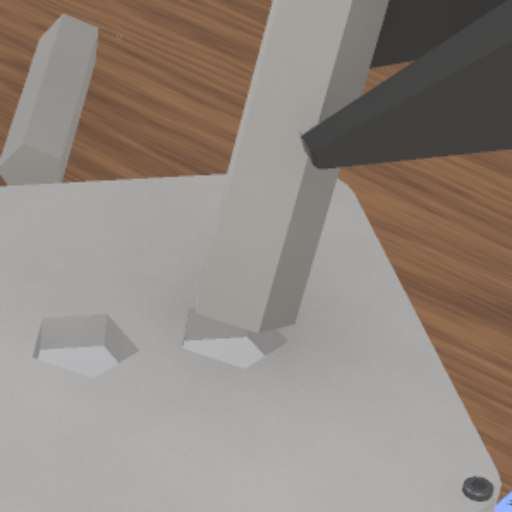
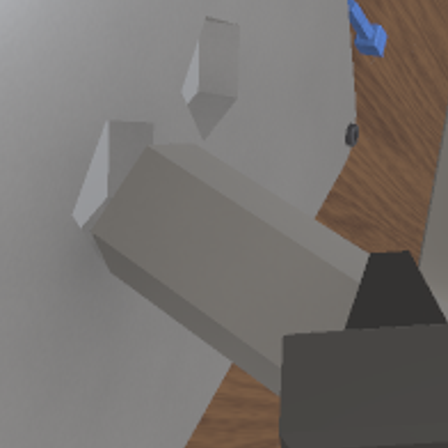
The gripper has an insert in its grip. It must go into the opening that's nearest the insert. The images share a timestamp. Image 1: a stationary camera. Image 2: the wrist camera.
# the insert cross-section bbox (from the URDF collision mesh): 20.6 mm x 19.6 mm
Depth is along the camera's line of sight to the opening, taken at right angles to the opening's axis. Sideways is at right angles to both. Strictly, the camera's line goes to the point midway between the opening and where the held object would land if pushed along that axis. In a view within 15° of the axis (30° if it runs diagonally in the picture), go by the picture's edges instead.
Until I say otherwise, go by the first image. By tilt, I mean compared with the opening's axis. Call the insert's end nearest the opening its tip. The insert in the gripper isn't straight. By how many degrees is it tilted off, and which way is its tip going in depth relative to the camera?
18°, tip toward the camera

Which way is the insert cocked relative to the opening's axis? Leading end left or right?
Left

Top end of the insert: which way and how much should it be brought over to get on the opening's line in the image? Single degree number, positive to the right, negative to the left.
-6°

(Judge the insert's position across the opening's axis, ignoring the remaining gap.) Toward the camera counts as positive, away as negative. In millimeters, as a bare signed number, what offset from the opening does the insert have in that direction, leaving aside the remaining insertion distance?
-1.1

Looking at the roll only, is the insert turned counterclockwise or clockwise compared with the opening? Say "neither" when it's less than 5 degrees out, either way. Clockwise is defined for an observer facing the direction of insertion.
neither

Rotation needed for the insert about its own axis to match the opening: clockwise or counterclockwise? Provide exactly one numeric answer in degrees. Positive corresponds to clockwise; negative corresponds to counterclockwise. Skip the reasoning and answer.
2
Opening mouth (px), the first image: [231, 334]
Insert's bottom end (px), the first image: [239, 312]
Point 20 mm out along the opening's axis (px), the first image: [244, 249]
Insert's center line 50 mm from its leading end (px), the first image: [310, 58]
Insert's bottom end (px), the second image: [144, 201]
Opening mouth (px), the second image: [119, 185]
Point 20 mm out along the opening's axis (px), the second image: [246, 212]
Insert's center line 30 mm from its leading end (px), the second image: [321, 322]
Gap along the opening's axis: 4.7 mm
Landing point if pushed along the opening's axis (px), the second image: [115, 195]
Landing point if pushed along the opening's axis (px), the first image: [236, 331]
